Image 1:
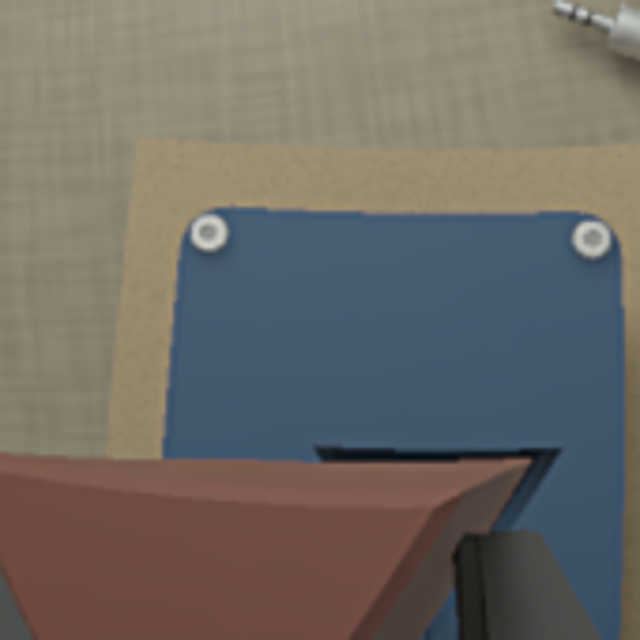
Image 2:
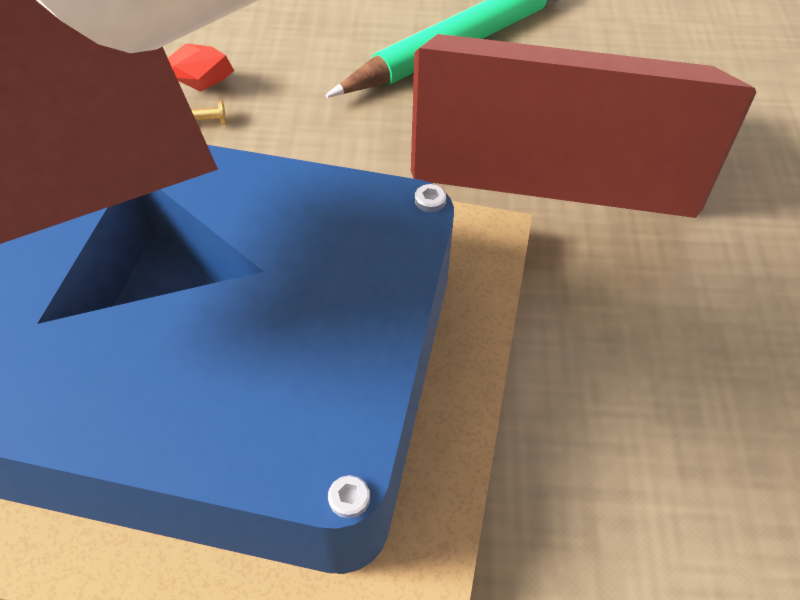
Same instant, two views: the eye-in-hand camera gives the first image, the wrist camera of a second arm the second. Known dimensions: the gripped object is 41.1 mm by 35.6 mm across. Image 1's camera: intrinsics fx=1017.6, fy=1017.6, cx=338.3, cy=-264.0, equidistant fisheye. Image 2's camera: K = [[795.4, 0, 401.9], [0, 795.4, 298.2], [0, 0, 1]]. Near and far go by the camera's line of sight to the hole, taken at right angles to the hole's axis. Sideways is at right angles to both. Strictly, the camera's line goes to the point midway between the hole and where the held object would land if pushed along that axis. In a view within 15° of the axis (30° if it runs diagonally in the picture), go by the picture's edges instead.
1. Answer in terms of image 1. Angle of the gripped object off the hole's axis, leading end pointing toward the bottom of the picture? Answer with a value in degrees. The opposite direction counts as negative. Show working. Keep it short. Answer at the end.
Leading end at (383, 541)
50 mm back along its center line: (276, 589)
If it were straight, that would be at (359, 626)
The difference has a component of 33.3 px toward the top of the picture
At about 9.42 px/mm, that's 33.3 / 9.42 = 3.5 mm
Its tail end leans asin(3.5 / 50) = 4° that way, so its leading end points toward the bottom of the picture
Answer: +4
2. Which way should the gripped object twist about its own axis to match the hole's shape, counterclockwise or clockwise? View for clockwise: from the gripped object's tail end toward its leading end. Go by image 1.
clockwise
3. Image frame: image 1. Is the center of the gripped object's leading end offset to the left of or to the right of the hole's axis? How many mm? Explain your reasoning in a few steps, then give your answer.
Leading end at (383, 541), hole at (435, 516)
Gap along the axis ≈ 29.7 mm
Pushed straight in, it lands at (390, 512)
Its miss has a component of 44.6 px left
Scale that way ≈ 6.15 px/mm
Offset = 44.6 / 6.15 = 7.3 mm
Answer: left, 7.3 mm
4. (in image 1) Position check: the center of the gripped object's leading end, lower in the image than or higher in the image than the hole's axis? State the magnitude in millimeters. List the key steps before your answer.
Leading end at (383, 541), hole at (435, 516)
Gap along the axis ≈ 29.7 mm
Pushed straight in, it lands at (390, 512)
Its miss has a component of 4.4 px toward the top of the picture
Scale that way ≈ 5.51 px/mm
Offset = 4.4 / 5.51 = 0.8 mm
Answer: higher, 0.8 mm
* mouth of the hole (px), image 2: (145, 249)
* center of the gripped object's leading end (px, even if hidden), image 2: (79, 162)
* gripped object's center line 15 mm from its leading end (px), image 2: (33, 95)
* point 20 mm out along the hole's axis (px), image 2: (117, 175)
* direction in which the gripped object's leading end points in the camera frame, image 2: [0.08, 0.48, 0.87]
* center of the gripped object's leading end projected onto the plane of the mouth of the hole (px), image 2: (127, 278)
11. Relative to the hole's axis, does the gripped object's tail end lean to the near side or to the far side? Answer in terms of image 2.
near side
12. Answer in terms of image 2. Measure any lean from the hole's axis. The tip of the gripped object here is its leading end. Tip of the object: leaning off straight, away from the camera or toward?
Away
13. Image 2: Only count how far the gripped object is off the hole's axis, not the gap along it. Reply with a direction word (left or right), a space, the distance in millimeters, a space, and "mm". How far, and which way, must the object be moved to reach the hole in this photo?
right 5.0 mm
